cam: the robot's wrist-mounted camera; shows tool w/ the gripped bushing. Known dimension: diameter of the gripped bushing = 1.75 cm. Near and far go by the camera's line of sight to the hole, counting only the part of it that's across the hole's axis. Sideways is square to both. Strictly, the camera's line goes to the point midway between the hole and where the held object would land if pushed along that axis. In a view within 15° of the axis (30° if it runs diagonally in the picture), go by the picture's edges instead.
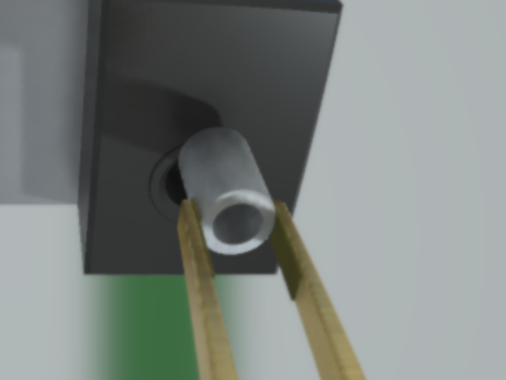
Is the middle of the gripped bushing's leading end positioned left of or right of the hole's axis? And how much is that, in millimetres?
5.2 mm right
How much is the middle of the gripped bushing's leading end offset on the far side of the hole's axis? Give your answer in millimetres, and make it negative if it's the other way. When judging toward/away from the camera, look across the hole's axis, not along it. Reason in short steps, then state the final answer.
Leading end at (214, 158), hole at (201, 185)
Gap along the axis ≈ 8.8 mm
Pushed straight in, it lands at (207, 138)
Its miss has a component of 43.2 px closer to the camera
Scale that way ≈ 3.21 px/mm
Offset = 43.2 / 3.21 = 13.5 mm
Final answer: -13.5
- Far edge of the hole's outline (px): (209, 211)
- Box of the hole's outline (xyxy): [166, 156, 235, 213]
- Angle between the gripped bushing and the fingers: 1°
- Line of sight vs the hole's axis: 38°
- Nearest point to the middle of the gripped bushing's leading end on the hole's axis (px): (207, 206)
